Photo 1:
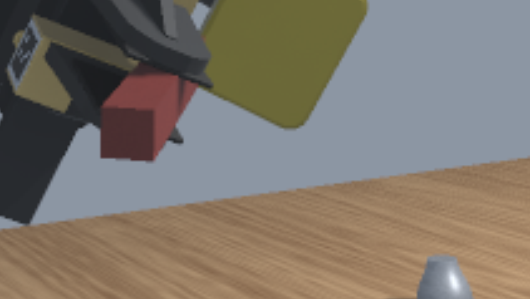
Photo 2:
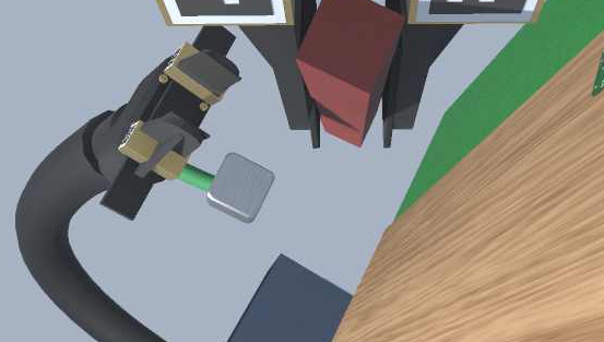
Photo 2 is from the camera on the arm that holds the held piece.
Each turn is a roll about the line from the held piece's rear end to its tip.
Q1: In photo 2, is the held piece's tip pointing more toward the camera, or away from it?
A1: Away
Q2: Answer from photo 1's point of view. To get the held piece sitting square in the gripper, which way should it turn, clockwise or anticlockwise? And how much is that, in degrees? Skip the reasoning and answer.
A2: 25.4 degrees clockwise
